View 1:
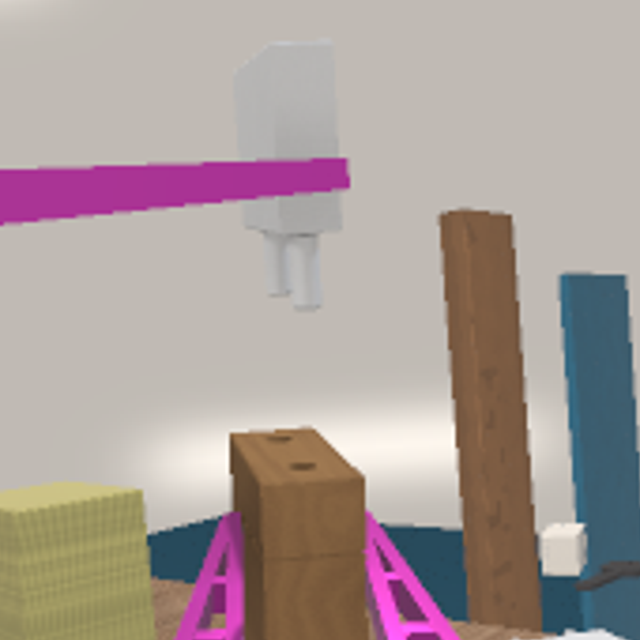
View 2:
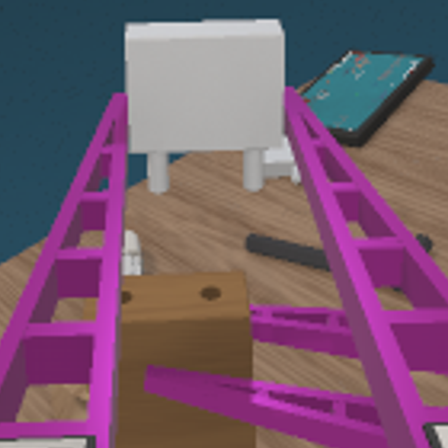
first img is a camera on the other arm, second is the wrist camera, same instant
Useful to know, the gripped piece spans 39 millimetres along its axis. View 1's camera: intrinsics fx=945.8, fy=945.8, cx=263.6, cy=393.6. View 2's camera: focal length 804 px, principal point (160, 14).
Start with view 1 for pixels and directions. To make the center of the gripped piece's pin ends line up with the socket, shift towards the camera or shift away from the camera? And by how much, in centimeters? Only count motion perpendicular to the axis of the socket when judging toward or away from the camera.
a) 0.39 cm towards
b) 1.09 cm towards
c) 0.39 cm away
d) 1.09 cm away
d

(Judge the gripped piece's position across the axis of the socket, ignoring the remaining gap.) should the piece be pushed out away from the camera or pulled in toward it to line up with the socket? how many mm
pushed out away from the camera, 10.9 mm

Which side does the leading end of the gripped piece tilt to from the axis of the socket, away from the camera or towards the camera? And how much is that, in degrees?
away, 2.3°

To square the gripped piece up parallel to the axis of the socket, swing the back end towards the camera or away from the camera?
away
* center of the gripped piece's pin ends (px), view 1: (292, 301)
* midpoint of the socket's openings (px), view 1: (290, 452)
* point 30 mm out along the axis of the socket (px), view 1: (284, 290)
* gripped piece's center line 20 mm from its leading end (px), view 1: (285, 180)
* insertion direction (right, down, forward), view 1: [0.04, 0.98, 0.18]
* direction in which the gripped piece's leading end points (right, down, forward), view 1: [0.07, 0.97, 0.22]
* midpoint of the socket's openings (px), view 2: (166, 295)
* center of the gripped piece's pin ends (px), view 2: (205, 188)
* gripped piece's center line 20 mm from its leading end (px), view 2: (204, 110)
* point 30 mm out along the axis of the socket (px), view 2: (158, 185)
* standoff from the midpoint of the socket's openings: 2.90 cm
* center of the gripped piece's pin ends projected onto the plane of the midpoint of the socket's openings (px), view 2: (211, 295)
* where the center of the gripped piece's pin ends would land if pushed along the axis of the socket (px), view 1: (298, 467)
